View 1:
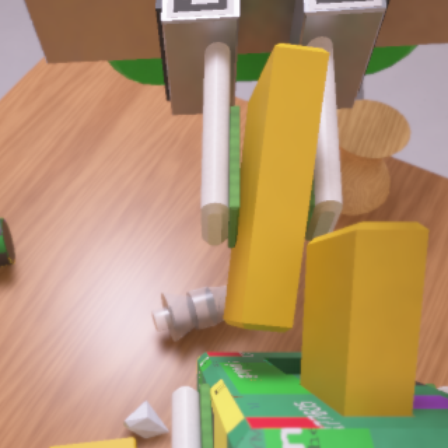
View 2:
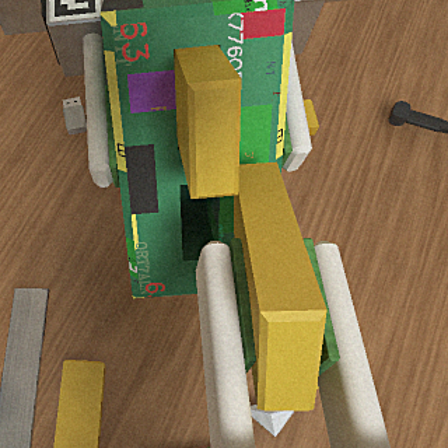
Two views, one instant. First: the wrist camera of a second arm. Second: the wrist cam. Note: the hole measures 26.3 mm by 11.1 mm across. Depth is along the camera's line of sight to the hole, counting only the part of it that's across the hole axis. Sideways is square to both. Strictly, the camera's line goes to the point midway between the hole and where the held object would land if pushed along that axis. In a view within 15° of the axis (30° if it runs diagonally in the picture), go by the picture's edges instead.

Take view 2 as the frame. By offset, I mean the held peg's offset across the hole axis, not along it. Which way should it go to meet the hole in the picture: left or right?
Left
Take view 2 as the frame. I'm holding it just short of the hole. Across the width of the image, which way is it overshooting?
To the right.
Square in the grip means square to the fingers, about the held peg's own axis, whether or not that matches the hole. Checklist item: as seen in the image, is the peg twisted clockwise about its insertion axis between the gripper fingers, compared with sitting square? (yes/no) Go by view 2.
No
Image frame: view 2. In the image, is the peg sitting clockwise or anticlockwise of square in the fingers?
anticlockwise
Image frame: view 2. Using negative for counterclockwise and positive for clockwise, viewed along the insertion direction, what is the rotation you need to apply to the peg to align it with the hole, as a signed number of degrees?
+2°
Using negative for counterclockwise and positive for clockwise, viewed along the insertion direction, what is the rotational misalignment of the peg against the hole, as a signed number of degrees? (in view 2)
-2°
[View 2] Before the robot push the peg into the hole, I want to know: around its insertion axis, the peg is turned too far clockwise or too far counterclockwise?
Too far counterclockwise
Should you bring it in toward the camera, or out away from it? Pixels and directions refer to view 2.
Out away from it
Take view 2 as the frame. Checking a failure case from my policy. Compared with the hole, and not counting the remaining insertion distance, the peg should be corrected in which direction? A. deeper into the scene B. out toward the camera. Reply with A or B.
A
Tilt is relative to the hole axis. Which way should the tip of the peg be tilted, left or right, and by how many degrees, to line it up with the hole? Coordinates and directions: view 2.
Left, 6 degrees
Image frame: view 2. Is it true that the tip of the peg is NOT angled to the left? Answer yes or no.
yes
